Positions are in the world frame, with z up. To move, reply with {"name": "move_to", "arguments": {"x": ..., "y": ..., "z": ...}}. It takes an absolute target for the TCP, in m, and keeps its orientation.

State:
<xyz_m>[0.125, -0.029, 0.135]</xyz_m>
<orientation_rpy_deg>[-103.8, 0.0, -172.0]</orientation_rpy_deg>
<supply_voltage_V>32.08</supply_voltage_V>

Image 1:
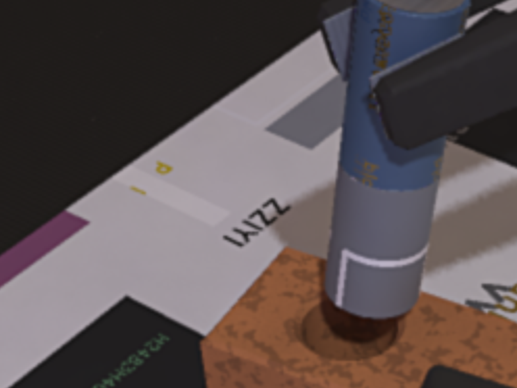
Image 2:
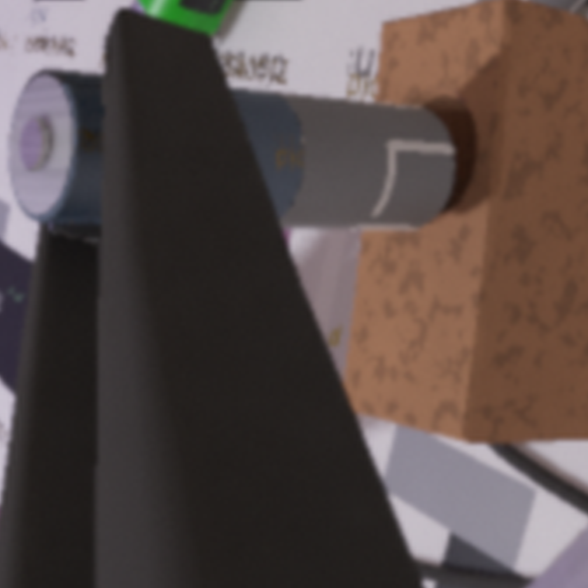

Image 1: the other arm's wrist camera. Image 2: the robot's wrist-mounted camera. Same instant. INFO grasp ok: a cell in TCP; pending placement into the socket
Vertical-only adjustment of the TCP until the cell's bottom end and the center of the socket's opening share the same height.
{"name": "move_to", "arguments": {"x": 0.125, "y": -0.029, "z": 0.127}}
